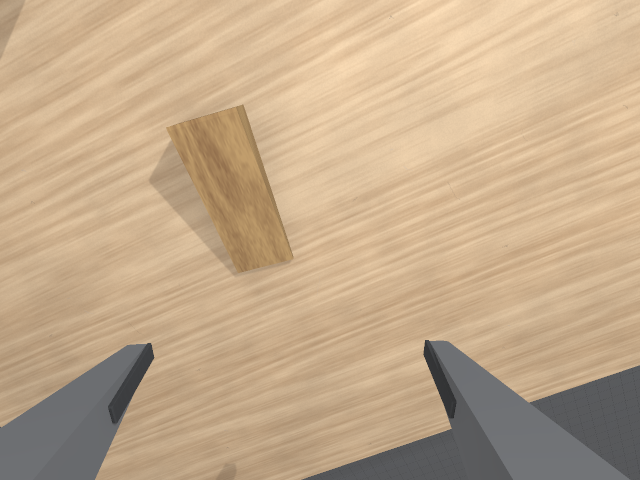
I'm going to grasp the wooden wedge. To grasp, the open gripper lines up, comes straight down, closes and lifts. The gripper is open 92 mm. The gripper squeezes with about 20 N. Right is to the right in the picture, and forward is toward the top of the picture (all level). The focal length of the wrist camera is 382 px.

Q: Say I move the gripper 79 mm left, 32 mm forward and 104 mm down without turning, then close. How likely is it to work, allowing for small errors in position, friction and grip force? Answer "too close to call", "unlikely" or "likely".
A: unlikely

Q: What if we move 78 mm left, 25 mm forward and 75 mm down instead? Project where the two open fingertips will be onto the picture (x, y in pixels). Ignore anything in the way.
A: (42, 211) and (230, 210)

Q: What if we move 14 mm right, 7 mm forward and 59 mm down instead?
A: (227, 257) and (420, 255)

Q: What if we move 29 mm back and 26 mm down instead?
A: (187, 365) and (400, 363)

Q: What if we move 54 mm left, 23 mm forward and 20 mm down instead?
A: (12, 263) and (269, 261)
